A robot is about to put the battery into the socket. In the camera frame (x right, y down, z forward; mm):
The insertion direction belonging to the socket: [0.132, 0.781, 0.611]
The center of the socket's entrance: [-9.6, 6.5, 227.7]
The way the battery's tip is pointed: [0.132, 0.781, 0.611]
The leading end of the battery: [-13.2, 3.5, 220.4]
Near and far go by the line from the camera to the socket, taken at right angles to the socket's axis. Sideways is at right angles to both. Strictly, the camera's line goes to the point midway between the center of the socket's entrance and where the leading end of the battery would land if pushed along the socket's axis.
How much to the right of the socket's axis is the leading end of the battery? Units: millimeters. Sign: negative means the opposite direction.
-3.3
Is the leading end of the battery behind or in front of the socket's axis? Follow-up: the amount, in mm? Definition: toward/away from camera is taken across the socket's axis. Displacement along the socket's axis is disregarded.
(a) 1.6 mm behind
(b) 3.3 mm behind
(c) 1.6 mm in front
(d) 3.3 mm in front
d
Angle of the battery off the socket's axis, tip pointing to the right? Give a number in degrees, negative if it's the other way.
0
